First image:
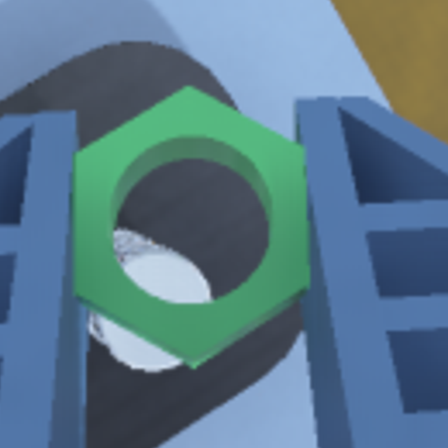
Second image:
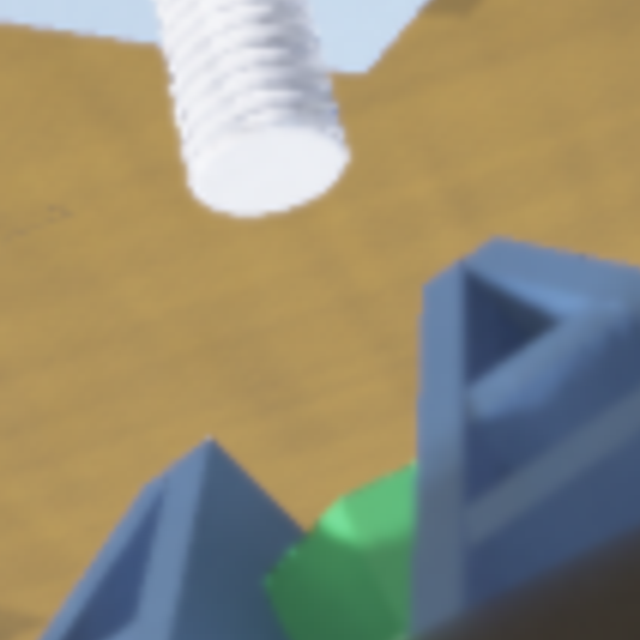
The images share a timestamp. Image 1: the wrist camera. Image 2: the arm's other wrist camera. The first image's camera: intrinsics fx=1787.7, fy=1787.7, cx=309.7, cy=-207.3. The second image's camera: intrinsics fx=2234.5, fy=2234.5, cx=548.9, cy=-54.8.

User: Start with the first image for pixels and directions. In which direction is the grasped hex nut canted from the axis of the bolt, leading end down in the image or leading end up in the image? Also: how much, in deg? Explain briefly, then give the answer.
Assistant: Leading end at [191, 236]
10 mm back along its center line: [190, 198]
If it were straight, that would be at [234, 253]
The difference has a component of 54.4 px up in the image
At about 26.59 px/mm, that's 54.4 / 26.59 = 2.0 mm
Its rear end leans asin(2.0 / 10) = 12° that way, so its leading end points down in the image
Answer: 12° down

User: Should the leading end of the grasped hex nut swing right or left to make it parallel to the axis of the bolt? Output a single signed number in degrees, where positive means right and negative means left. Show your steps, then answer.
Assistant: Leading end at [191, 236]
10 mm back along its center line: [190, 198]
If it were straight, that would be at [234, 253]
The difference has a component of 43.1 px left
At about 25.53 px/mm, that's 43.1 / 25.53 = 1.7 mm
Its rear end leans asin(1.7 / 10) = 10° that way, so its leading end points right
Answer: -10

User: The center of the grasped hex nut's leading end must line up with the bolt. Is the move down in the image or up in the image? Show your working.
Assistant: Leading end at [191, 236], bolt at [155, 310]
Gap along the axis ≈ 12.1 mm
Pushed straight on, it lands at [152, 220]
Its miss has a component of 90.1 px up in the image
Scale that way ≈ 20.54 px/mm
Offset = 90.1 / 20.54 = 4.4 mm
Answer: Down

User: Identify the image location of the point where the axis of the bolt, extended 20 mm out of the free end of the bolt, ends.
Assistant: [229, 363]

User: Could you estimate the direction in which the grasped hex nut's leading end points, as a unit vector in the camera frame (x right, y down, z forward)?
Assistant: [-0.06, 0.37, 0.93]

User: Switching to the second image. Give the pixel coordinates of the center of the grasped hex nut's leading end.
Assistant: [404, 505]

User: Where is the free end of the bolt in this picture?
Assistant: [270, 173]

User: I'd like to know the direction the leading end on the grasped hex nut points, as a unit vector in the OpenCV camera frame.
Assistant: [-0.48, -0.77, 0.42]

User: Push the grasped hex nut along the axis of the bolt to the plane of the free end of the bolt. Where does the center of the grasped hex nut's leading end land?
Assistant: [334, 212]

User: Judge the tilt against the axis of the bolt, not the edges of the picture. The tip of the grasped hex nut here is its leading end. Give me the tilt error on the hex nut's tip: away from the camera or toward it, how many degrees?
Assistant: Toward the camera, 7°

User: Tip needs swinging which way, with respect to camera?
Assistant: Away from the camera.
